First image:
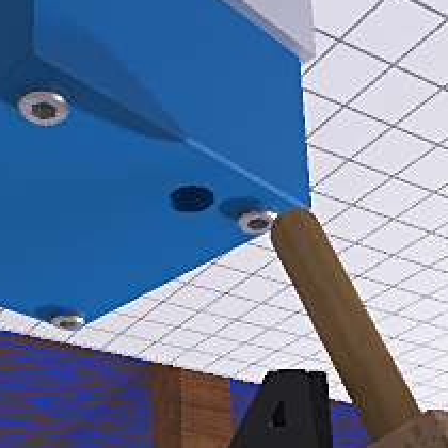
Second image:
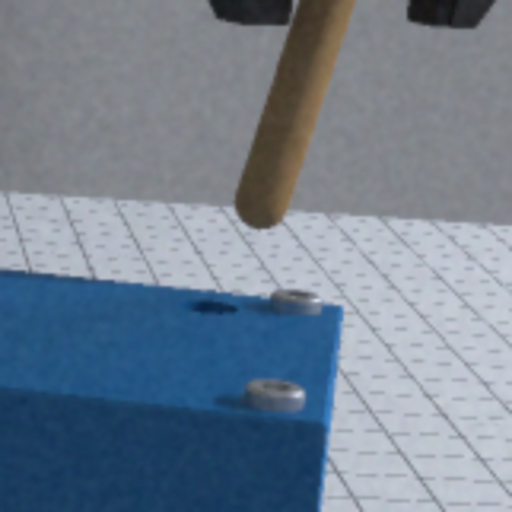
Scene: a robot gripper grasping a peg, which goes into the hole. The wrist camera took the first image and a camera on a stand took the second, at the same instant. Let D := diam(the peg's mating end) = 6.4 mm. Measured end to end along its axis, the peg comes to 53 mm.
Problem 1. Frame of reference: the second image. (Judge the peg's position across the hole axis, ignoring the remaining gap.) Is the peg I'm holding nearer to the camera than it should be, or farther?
It's farther than it should be.
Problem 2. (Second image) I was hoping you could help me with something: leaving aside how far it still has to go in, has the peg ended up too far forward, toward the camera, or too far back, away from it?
back
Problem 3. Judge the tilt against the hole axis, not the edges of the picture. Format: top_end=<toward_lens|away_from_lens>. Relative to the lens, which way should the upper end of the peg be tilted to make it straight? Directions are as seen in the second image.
top_end=toward_lens
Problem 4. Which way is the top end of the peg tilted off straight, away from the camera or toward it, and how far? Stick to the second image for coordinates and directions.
Away from the camera, 16 degrees
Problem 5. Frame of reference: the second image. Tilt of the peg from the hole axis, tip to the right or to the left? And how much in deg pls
left, 12°
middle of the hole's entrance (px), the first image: [190, 199]
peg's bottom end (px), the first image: [285, 213]
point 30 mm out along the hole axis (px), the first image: [197, 401]
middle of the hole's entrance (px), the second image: [208, 307]
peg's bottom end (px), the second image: [253, 228]
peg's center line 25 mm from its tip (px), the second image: [319, 25]
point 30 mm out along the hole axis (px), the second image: [234, 42]
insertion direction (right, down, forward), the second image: [-0.09, 0.96, 0.28]
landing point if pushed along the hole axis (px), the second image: [247, 287]
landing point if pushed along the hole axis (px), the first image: [282, 166]
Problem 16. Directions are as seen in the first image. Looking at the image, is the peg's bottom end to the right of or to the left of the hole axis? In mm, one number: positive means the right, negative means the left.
12.4
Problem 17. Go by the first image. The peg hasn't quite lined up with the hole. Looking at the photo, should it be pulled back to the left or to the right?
It should be pulled back to the left.
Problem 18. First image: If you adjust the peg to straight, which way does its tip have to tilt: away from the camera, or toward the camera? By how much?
Toward the camera, 2 degrees
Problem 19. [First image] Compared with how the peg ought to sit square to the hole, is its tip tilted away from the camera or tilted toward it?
Away from the camera
